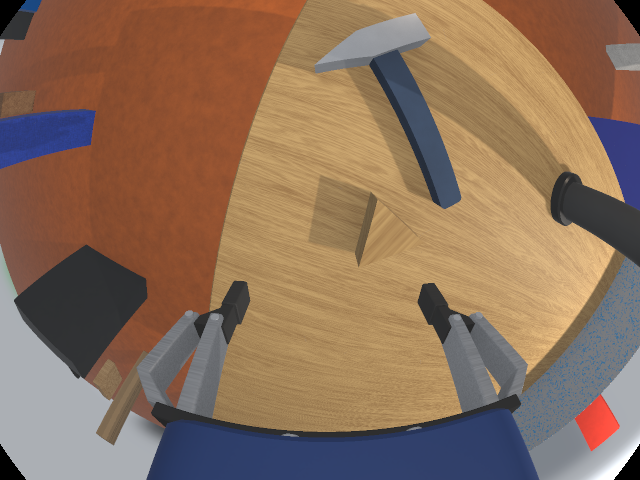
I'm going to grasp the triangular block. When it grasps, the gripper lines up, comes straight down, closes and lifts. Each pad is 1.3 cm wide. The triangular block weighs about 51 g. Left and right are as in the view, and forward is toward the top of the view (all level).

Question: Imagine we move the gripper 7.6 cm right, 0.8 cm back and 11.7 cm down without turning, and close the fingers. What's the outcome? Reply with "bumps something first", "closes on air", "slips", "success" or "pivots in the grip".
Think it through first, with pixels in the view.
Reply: Open fingertips: (351, 232) and (441, 235)
Their height above the table: 2.1 cm
Way in: clear.
The fingers overlap it by 1.4 cm from their tips.
Width at the pads: 6.5 cm
Once gripped, the pads press on it head-on.
Weight: about 51 g
Center of mass: (383, 231), 1.1 cm horizontally from the middle of where it's gripped
The pads can hold that.
Answer: success
